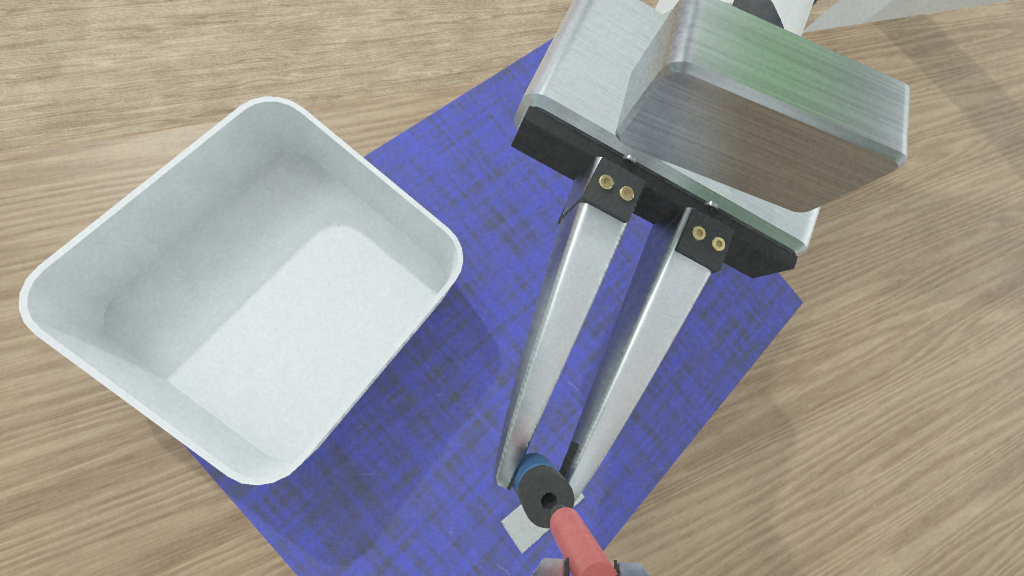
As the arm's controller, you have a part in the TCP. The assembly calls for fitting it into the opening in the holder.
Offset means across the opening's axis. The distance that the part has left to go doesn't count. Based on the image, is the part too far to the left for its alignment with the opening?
No
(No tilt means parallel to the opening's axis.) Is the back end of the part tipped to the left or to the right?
left
